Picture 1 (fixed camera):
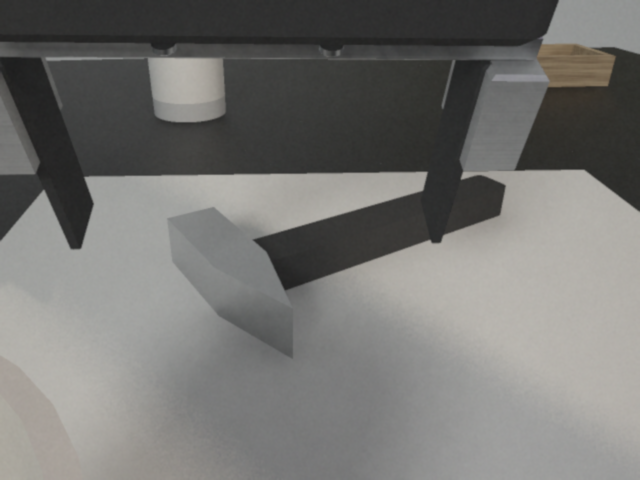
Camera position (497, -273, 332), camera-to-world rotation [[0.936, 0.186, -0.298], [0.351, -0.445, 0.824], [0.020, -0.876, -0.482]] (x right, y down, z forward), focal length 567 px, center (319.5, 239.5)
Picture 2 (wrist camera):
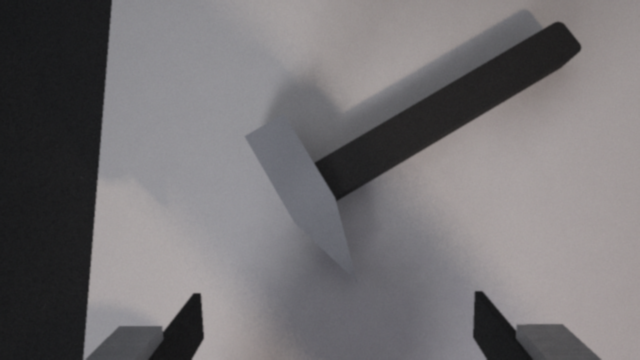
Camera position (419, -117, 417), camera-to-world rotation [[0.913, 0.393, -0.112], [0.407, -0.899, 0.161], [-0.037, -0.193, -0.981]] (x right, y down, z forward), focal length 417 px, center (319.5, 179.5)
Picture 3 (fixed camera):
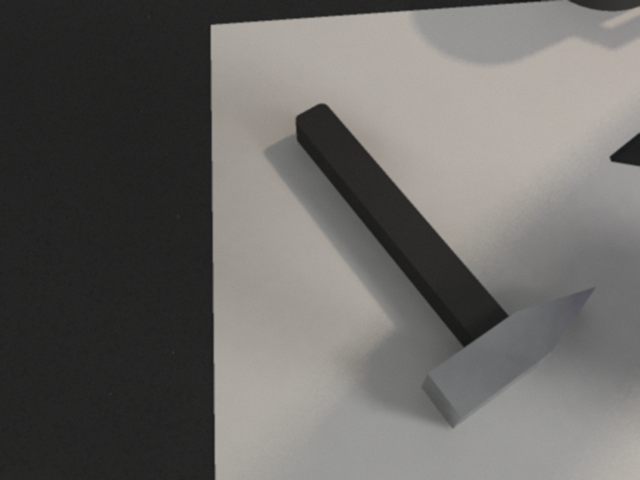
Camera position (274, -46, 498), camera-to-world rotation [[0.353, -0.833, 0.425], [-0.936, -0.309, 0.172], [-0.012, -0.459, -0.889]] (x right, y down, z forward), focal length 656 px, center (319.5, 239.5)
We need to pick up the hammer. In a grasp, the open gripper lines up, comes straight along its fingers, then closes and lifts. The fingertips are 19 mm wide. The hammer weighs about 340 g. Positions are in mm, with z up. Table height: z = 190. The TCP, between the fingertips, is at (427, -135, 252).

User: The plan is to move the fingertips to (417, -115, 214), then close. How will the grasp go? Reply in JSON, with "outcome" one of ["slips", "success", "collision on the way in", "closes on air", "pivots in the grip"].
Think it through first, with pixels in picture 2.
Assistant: Open fingertips: (227, 258) and (440, 256)
Their height above the table: 24 mm
Way in: clear.
The fingers overlap it by 2 mm from their tips.
They meet a corner or a slope.
That's too steep for friction to hold.
Answer: {"outcome": "slips"}
